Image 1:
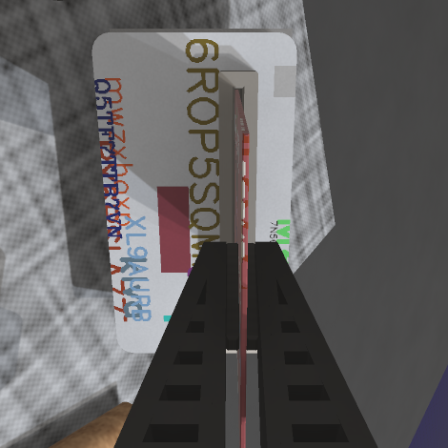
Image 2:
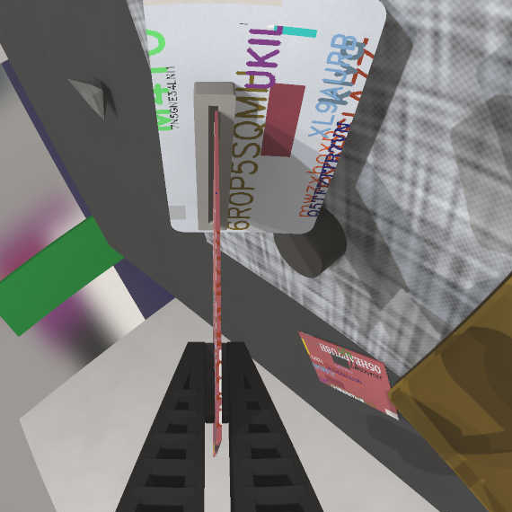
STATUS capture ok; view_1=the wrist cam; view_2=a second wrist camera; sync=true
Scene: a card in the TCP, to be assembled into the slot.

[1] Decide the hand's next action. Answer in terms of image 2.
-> It's lined up and straight, so slide it straight in.
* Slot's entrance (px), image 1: (237, 183)
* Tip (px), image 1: (236, 182)
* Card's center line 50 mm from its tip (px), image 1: (239, 236)
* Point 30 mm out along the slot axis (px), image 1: (239, 211)
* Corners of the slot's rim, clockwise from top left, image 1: (234, 88), (242, 88), (240, 266), (233, 266)
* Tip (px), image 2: (215, 175)
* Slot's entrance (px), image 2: (213, 173)
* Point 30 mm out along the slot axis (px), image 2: (214, 249)
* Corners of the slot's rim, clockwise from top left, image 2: (210, 107), (218, 107), (215, 223), (209, 223)
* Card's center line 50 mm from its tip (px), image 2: (215, 313)
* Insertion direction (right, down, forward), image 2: [0.00, -0.94, 0.33]
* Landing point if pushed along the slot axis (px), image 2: (215, 174)
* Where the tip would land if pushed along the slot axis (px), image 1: (236, 181)
